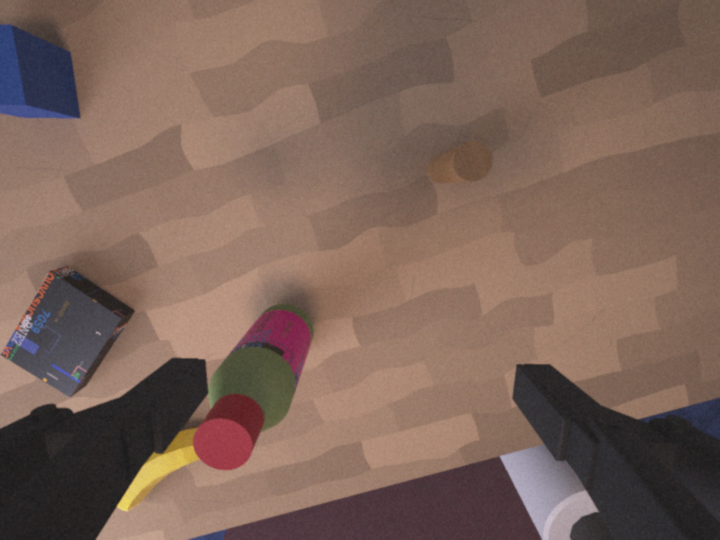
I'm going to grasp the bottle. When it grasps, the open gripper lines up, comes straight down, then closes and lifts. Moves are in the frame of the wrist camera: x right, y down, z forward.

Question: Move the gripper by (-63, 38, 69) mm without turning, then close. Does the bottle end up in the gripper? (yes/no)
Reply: yes

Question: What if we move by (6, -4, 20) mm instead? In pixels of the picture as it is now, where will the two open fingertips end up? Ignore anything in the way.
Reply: (246, 348) and (506, 352)

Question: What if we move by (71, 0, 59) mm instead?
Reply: (405, 339) and (607, 342)

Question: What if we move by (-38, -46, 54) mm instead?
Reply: (175, 242) and (381, 245)

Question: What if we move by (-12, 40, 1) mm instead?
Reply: (170, 500) and (474, 506)

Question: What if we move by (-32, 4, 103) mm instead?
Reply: (226, 332) and (386, 335)

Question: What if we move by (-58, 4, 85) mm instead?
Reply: (168, 338) and (342, 341)

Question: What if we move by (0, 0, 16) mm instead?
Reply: (226, 362) and (494, 367)
